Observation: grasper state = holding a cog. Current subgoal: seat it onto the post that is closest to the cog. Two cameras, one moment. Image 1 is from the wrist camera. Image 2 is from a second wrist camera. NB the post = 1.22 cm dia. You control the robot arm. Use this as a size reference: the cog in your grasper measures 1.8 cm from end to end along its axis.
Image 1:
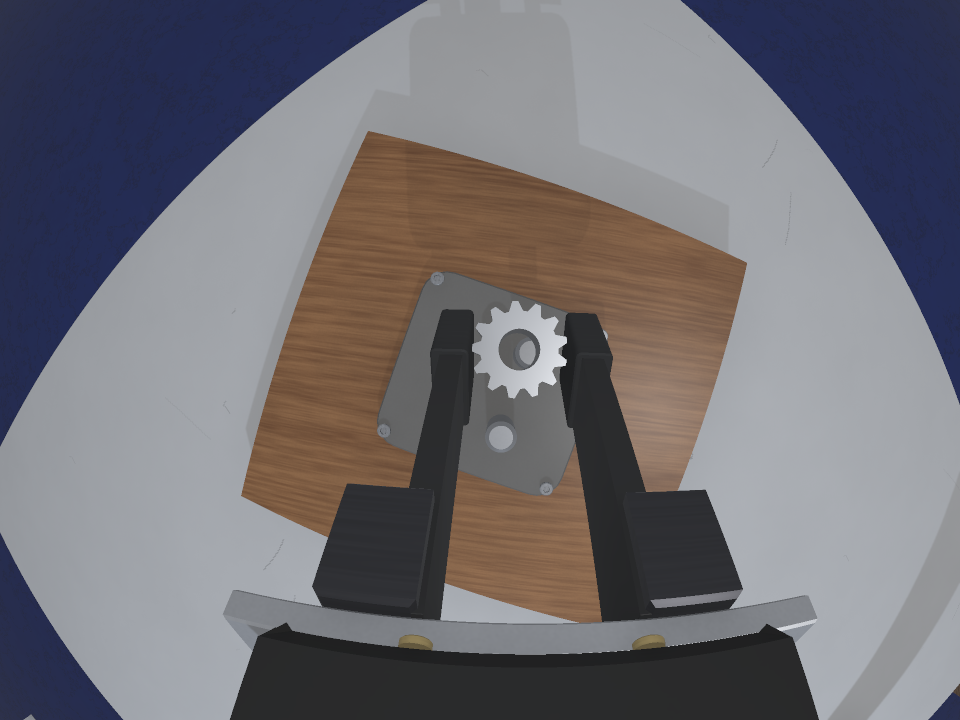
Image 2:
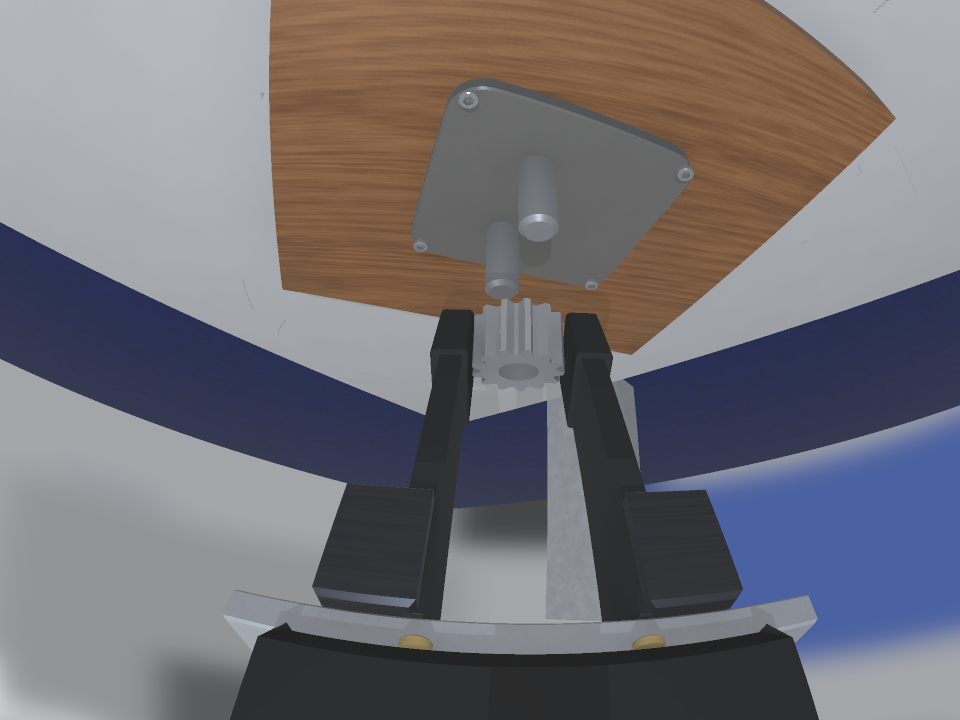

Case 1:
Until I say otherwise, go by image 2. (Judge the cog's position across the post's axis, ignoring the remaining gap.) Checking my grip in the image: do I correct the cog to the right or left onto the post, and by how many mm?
Left, 6.0 mm

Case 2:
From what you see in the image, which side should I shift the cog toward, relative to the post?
The left

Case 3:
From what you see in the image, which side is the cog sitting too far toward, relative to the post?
The right
